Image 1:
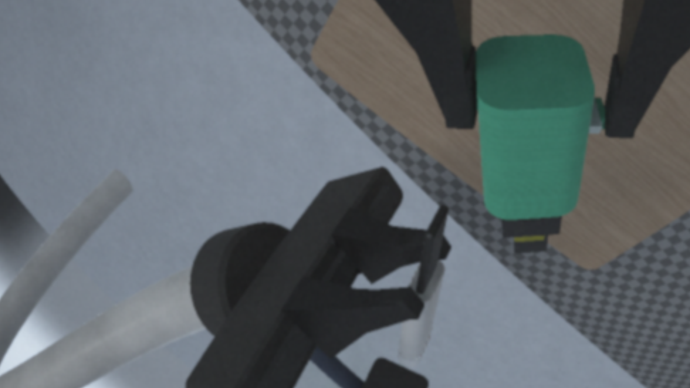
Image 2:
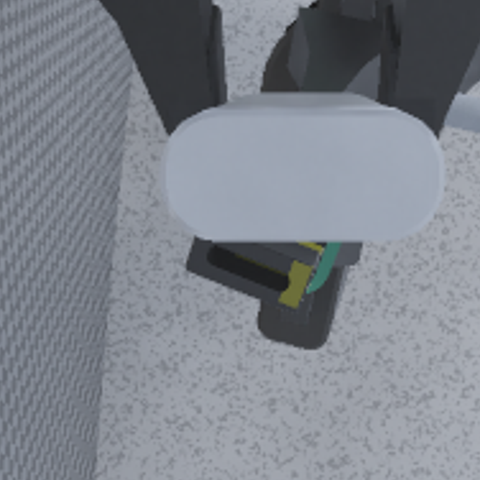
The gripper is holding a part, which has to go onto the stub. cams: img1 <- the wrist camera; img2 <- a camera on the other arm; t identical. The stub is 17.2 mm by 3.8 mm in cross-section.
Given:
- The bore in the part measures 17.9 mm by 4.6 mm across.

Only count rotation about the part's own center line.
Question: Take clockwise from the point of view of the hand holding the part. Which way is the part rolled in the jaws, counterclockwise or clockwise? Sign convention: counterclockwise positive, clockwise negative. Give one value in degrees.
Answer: 8.5
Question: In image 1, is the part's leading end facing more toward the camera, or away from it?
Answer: away
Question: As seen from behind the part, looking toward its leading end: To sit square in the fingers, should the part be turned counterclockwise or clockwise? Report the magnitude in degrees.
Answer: clockwise, 8.5°
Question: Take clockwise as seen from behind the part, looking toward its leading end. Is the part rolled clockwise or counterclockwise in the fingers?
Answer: counterclockwise
